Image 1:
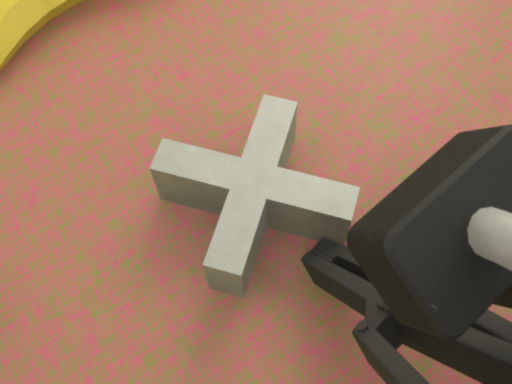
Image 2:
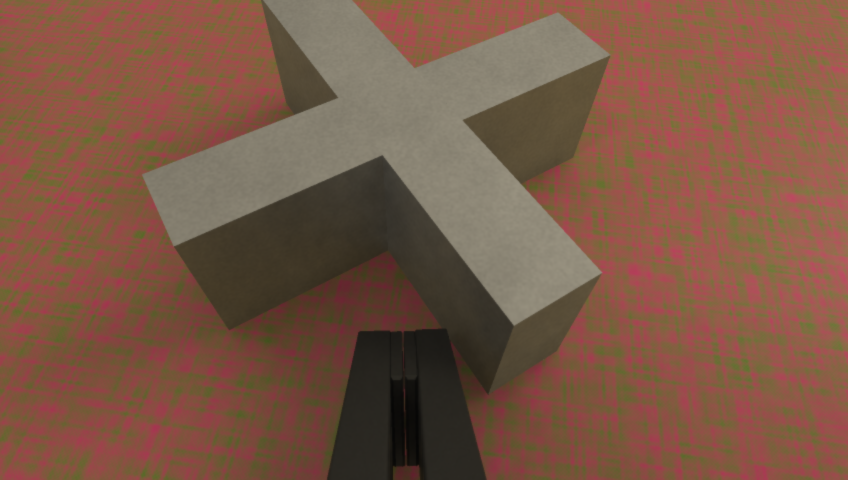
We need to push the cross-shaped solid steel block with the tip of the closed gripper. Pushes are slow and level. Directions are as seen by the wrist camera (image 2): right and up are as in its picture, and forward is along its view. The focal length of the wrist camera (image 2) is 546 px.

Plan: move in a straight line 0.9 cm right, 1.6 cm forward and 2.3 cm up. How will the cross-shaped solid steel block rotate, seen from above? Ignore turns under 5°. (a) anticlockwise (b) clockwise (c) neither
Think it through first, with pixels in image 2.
The push goes from (403, 372) to (446, 248).
In image 2, it goes mostly up.
The center of mass is at (400, 164). Projected to the push's height, it's at (401, 184).
The push's line passes right of the center of mass.
Pushing up, right of the center of mass, turns it counterclockwise.
Answer: a
